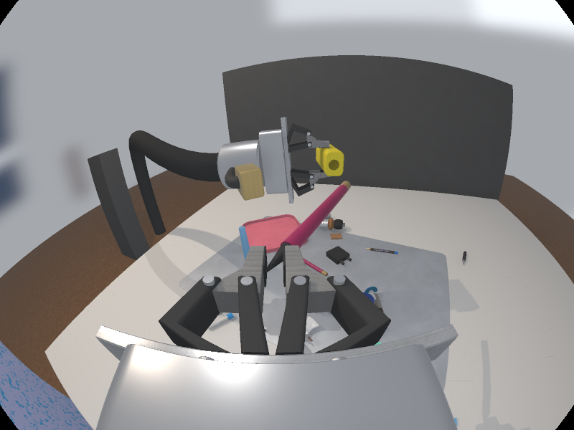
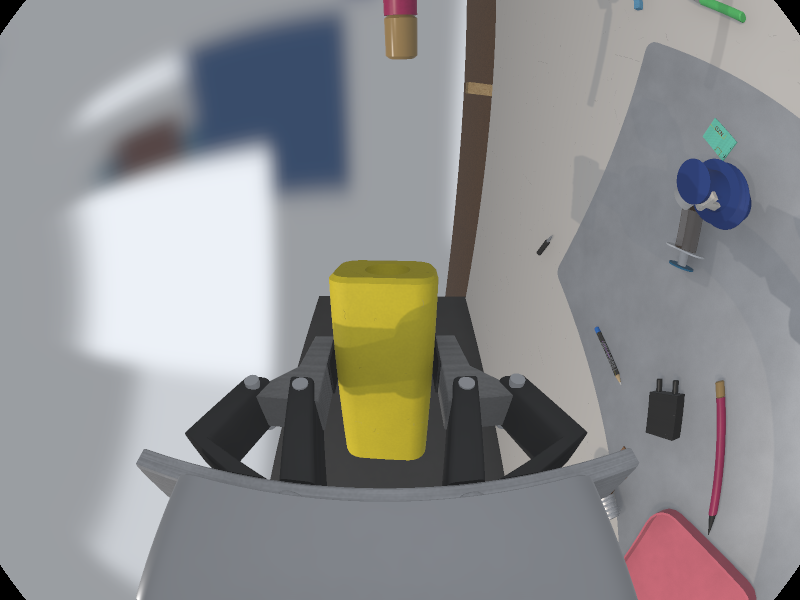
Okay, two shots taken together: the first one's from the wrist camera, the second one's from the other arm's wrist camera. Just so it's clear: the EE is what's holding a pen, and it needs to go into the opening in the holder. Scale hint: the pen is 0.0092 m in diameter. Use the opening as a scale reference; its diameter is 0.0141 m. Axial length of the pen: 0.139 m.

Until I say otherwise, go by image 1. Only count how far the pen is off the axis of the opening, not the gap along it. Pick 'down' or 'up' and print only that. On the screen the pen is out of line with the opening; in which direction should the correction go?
up
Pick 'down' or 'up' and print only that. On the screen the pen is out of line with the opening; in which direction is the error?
down
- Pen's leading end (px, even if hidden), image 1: (346, 185)
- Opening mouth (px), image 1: (333, 164)
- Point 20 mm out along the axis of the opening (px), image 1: (337, 169)
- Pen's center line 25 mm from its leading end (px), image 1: (339, 193)
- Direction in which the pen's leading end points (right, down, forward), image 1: [0.49, -0.40, 0.77]
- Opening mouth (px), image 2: (387, 269)
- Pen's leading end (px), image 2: (401, 58)
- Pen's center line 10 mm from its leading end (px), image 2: (400, 27)
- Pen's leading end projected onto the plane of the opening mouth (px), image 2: (399, 271)
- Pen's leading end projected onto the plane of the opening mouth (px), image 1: (331, 167)
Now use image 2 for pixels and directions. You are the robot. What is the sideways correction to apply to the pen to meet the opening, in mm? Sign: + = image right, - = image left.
-4 mm
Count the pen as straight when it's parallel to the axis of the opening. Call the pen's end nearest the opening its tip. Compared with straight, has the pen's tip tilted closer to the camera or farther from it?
Farther from the camera.
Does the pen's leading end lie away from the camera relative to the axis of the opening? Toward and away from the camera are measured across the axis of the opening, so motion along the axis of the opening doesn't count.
No
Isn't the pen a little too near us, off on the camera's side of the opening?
Yes
